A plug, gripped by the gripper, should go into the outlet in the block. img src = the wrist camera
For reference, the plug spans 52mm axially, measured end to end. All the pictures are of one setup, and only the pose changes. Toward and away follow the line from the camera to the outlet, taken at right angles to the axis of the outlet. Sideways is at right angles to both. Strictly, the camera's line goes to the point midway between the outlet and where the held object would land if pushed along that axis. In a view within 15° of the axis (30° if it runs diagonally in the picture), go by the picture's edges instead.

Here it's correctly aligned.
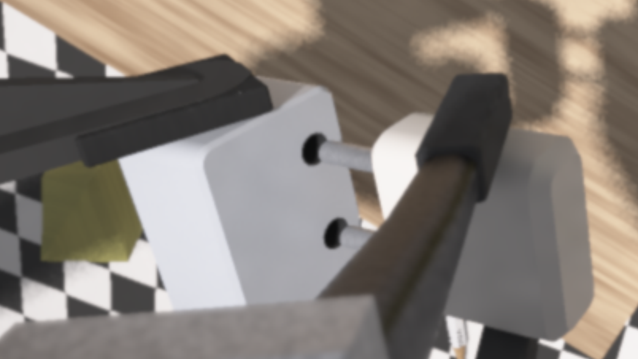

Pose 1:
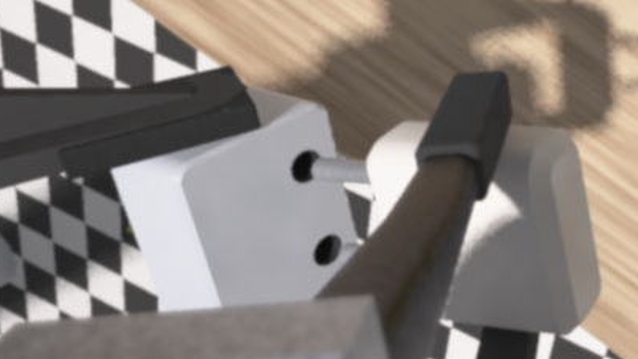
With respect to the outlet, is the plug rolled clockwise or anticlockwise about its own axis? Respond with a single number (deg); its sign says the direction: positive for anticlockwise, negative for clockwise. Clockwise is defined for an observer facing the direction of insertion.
0.5

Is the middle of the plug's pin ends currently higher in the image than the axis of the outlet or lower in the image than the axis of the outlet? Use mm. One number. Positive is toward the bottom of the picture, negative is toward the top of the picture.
-0.4

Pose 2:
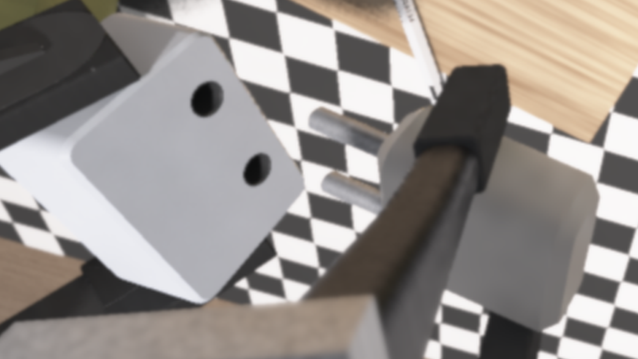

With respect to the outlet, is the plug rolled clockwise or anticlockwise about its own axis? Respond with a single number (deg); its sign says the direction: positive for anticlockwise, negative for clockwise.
-3.4

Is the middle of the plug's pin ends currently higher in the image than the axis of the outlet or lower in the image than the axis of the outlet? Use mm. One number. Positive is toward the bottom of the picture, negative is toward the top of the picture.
-1.4

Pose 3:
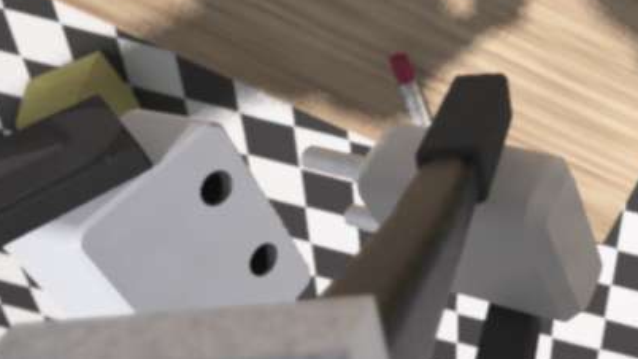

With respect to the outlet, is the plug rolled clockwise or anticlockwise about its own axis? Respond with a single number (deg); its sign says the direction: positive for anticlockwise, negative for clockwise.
9.2

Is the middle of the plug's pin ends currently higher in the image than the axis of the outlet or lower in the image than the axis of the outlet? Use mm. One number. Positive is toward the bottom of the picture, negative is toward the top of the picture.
-9.8

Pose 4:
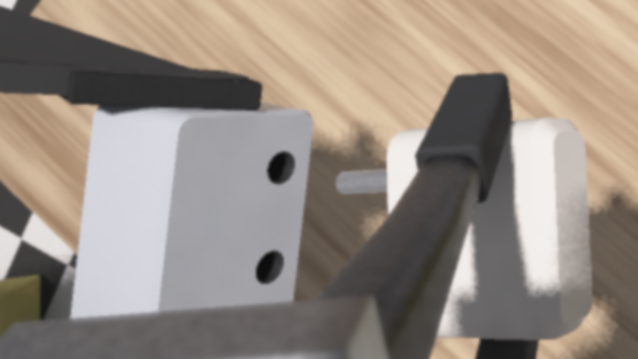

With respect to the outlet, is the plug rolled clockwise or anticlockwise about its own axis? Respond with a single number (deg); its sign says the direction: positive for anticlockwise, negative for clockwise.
-2.2
